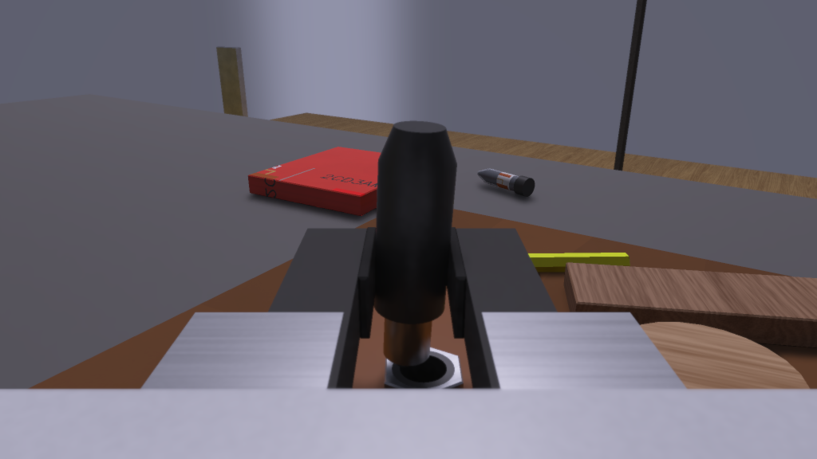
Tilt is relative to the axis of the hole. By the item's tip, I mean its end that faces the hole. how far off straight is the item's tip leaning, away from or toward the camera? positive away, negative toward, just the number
+2°

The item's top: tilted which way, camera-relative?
Toward the camera.

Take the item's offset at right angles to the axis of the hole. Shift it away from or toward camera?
Toward

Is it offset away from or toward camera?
Away

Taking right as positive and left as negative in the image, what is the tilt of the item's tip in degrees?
-3°

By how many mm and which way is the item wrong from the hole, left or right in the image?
4 mm left

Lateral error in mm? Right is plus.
-4 mm
